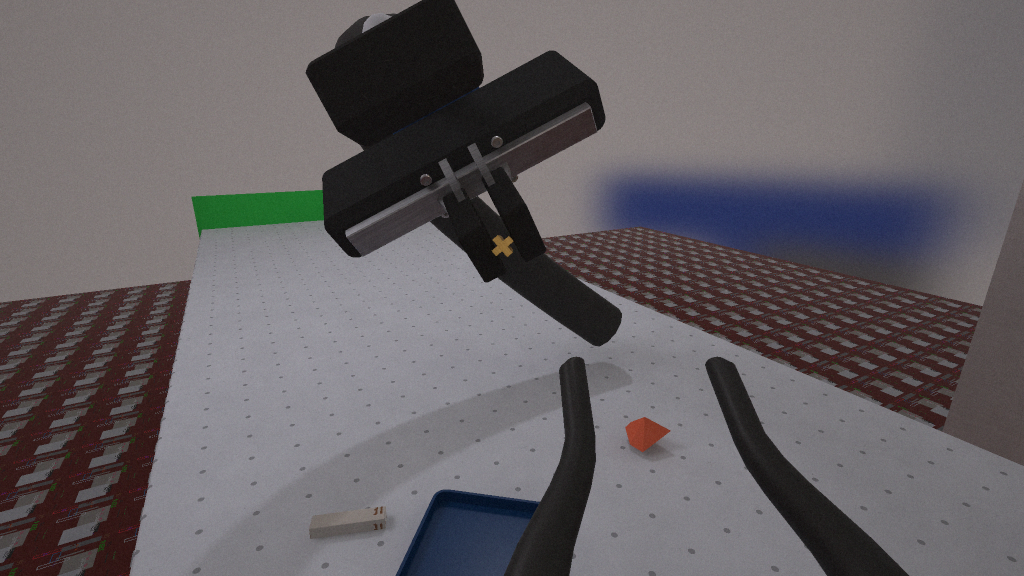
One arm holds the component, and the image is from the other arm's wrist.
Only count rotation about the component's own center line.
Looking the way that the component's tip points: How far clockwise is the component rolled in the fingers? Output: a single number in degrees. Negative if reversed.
13
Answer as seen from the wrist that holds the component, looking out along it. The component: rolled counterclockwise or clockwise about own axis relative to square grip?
clockwise
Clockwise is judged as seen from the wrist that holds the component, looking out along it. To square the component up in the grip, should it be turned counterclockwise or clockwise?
counterclockwise
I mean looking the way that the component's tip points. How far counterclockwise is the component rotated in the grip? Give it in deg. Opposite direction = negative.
-13
